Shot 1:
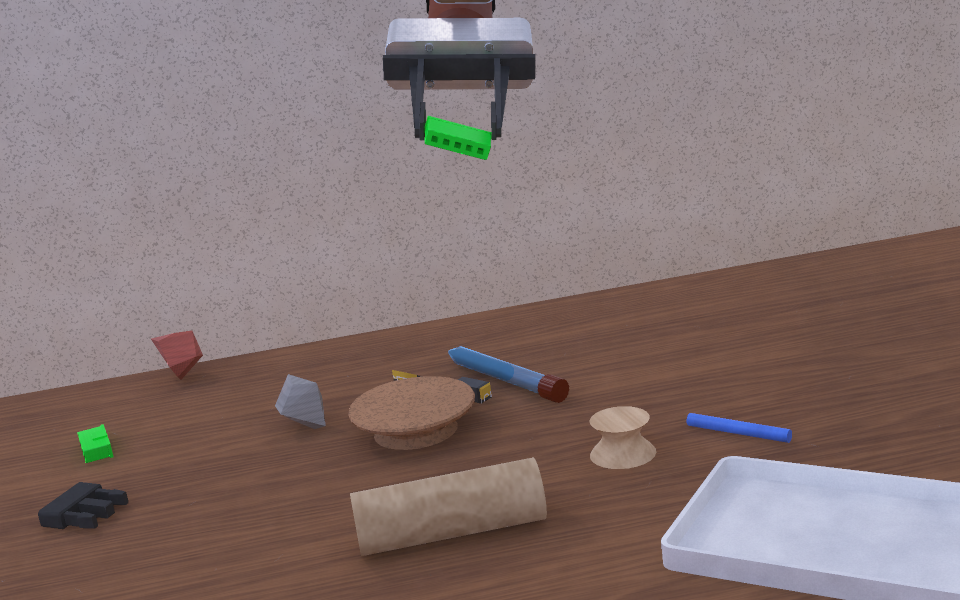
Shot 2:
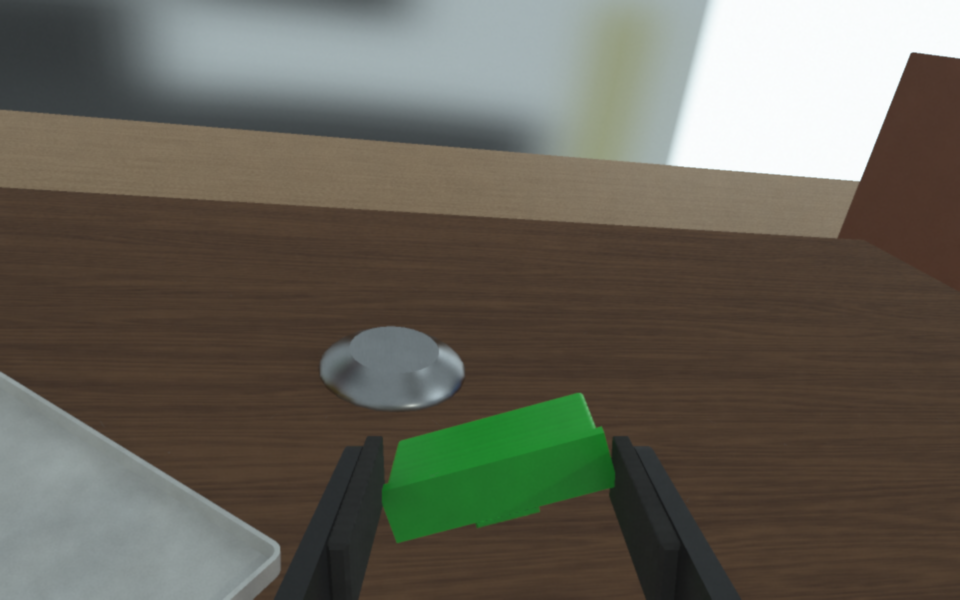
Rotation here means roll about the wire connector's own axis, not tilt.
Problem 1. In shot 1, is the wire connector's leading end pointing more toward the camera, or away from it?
Toward
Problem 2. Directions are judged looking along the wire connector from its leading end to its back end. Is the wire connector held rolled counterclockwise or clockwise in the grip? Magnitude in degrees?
16° clockwise
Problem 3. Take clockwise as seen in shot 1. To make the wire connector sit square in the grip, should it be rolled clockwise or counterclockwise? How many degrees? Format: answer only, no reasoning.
16° counterclockwise
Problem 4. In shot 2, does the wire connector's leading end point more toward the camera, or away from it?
Away
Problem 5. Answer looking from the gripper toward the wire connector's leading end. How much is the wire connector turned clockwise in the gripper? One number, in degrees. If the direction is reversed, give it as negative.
-16
